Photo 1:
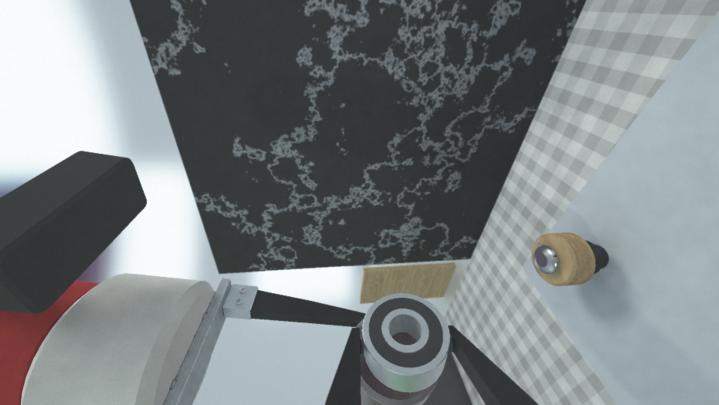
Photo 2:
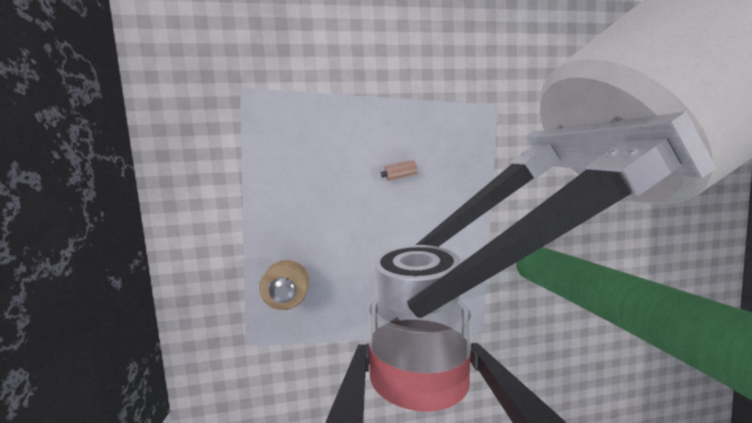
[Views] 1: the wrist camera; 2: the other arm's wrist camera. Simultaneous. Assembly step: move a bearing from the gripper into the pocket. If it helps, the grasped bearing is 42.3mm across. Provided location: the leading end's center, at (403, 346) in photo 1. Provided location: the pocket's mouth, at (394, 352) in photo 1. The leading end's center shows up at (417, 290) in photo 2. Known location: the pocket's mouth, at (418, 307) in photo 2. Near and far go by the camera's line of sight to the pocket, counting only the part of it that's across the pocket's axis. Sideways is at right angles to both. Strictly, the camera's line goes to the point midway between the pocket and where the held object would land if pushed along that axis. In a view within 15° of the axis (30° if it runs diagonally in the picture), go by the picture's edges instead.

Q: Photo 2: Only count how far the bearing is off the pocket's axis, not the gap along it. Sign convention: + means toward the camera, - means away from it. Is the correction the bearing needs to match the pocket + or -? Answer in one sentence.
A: The correction is +.
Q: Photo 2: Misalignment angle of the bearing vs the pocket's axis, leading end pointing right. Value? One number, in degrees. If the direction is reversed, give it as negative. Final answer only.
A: 3
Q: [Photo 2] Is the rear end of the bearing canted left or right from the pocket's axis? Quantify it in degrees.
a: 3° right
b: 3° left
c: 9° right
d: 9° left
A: b
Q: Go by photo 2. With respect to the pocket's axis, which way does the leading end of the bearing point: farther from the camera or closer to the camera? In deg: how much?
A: Farther, 9°
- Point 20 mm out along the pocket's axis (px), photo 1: (401, 334)
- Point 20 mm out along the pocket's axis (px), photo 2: (418, 267)
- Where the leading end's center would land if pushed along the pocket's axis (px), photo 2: (417, 304)
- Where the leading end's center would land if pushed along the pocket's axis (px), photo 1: (400, 352)
